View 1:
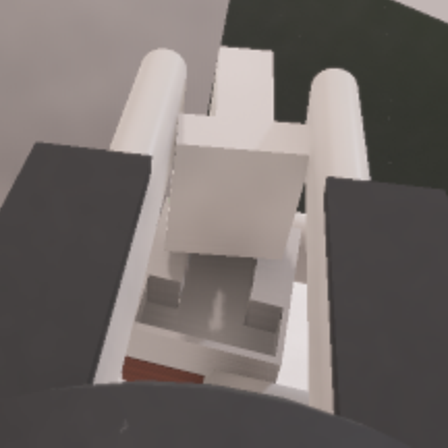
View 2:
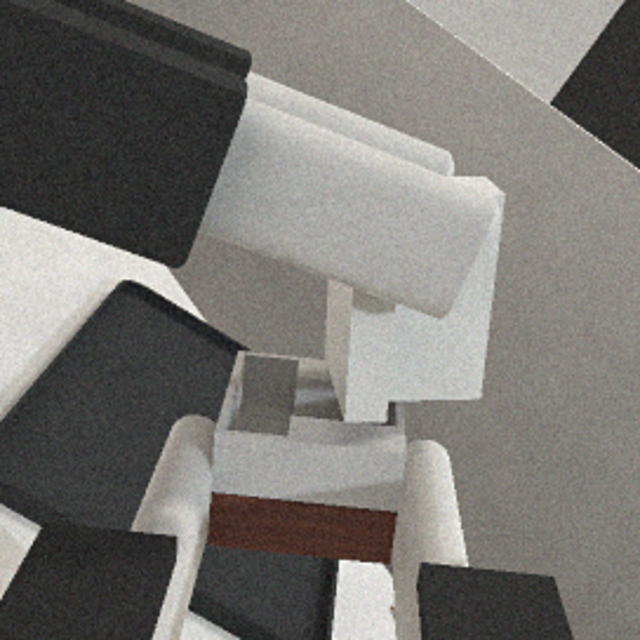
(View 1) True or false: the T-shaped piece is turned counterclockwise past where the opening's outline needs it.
True
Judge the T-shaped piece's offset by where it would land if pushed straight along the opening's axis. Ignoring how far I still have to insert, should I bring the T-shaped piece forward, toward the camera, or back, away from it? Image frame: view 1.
I should bring it forward.
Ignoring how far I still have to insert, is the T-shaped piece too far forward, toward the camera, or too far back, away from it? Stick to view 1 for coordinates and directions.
It's too far back.
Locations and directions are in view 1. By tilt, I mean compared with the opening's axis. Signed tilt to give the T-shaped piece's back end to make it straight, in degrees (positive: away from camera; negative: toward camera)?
+3°
